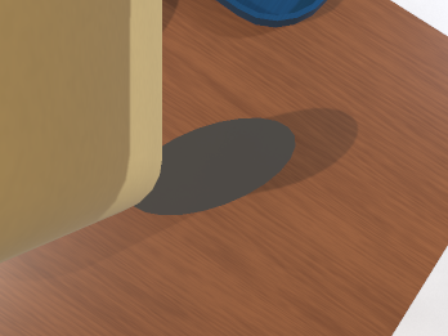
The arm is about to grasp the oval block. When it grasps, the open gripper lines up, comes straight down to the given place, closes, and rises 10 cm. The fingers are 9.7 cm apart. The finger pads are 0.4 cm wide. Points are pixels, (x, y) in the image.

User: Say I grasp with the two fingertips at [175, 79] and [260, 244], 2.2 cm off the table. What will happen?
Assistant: It's held firmly, and lifts cleanly.
